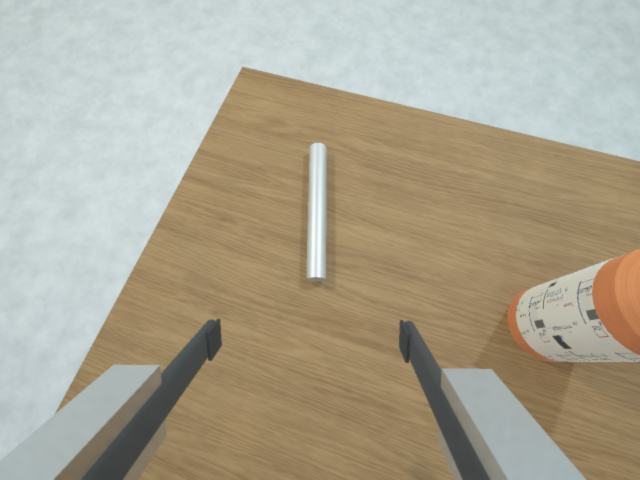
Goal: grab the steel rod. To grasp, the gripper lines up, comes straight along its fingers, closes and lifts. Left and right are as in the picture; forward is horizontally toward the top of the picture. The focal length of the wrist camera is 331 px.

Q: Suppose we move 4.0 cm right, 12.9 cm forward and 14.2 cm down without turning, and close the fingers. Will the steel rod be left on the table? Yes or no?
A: Yes

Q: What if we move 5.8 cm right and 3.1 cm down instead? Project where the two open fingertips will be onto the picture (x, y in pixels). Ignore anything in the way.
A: [342, 336] and [495, 337]

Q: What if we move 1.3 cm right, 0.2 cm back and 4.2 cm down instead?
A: [266, 341] and [408, 342]
